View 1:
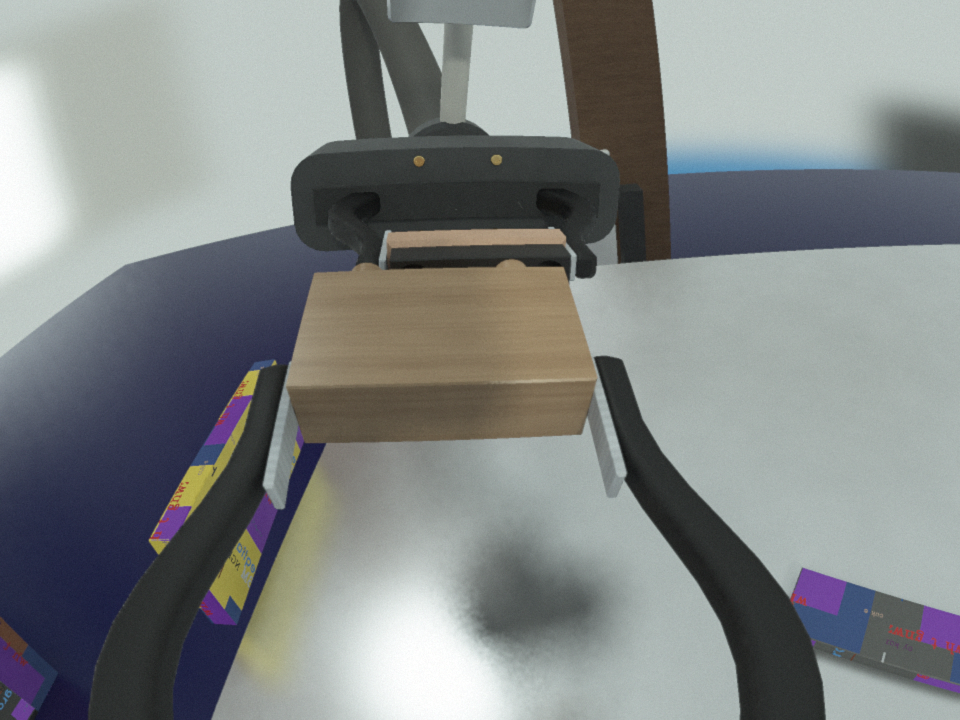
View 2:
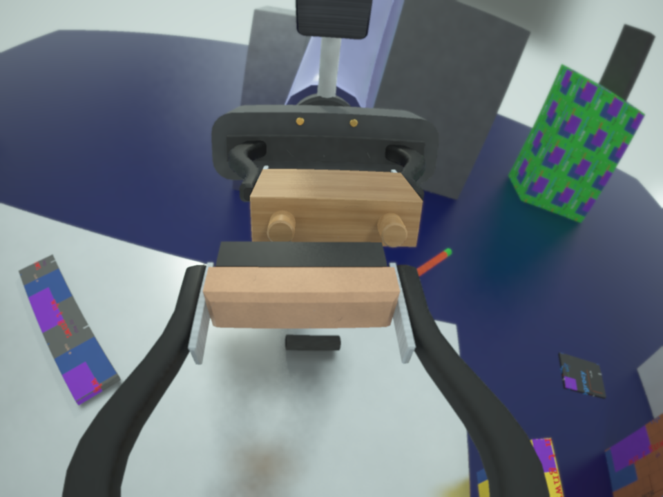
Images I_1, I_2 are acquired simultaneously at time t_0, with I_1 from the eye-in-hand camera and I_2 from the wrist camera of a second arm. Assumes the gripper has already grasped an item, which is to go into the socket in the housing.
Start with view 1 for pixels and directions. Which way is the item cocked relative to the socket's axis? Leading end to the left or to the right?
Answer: Right
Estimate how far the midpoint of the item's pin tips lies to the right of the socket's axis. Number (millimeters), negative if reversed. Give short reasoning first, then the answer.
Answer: Leading end at [439, 273], socket at [482, 278]
Gap along the axis ≈ 5.6 mm
Pushed straight in, it lands at [438, 266]
Its miss has a component of 40.4 px to the left
Scale that way ≈ 3.7 px/mm
Offset = 40.4 / 3.7 = 10.9 mm
So: -10.9
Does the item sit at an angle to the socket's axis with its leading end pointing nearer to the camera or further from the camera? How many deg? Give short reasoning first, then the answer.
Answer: If it were straight, the item would be seen about 20° from end-on
It's seen about 36° from end-on
Its rear end leans 36 - 20 = 16° further from the camera, so its leading end points nearer to the camera
So: 16 deg nearer
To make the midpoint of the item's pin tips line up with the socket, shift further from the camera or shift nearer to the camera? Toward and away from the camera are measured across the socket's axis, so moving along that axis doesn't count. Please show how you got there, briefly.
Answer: View 1: leading end at [439, 273], socket at [482, 278]
View 2: leading end at [338, 234], socket at [301, 255]
Let g be the gap along the axis, d the offset away from view 1's camera, and s the offset to the right in view 1
s ≈ -10.9 mm
In view 1 it looks -4.5 mm out along the axis: 0.37 g + 0.92 d + 0.09 s = -4.5
In view 2 it looks 6.8 mm out along the axis: 0.69 g - 0.72 d + 0.13 s = 6.8
Solving: g = 5.6 mm, d = -6.1 mm
So: Further
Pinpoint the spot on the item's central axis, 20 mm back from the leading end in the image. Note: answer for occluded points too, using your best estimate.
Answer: [440, 323]
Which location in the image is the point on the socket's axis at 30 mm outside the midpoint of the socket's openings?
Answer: [495, 326]
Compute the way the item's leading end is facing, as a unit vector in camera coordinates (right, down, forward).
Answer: [-0.07, -0.70, 0.71]
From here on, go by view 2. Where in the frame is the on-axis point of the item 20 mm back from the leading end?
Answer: [335, 212]
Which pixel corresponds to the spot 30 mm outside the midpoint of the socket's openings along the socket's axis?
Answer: [301, 201]
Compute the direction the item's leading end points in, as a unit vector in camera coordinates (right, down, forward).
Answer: [0.04, 0.45, -0.89]
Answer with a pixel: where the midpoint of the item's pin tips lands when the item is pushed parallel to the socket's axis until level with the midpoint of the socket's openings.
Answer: [339, 246]
